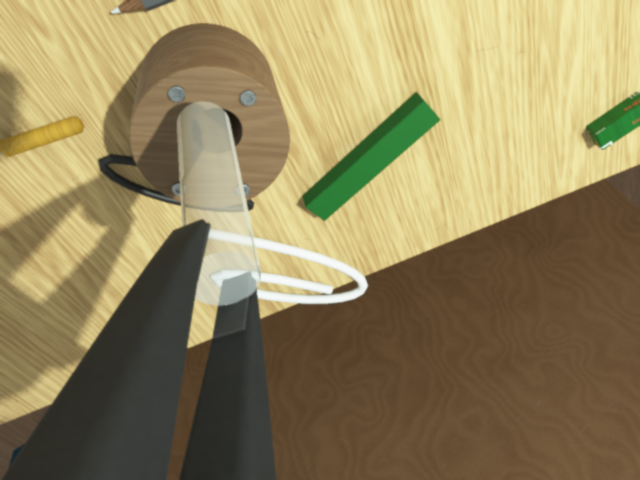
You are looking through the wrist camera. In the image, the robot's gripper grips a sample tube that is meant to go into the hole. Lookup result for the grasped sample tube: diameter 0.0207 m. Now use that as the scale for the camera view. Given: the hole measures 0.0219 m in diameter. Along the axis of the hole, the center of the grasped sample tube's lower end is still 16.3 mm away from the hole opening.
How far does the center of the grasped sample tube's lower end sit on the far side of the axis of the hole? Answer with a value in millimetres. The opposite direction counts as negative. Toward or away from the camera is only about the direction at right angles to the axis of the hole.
-12
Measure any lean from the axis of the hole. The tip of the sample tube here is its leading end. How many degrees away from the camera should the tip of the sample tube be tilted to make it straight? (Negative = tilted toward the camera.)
2°
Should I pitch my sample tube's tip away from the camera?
Yes.
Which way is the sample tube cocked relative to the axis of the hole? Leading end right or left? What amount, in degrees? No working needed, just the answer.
left, 2°
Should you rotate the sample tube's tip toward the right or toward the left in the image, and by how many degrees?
Toward the right, 2°
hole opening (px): x=217, y=131
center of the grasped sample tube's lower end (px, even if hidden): x=203, y=124
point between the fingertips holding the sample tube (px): x=217, y=253
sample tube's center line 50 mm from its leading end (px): x=213, y=198
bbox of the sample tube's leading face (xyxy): [179, 102, 227, 144]
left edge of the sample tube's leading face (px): x=179, y=125
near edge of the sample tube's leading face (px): x=202, y=102
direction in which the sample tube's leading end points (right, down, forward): [-0.23, -0.65, 0.73]
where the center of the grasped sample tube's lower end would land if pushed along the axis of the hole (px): x=202, y=106
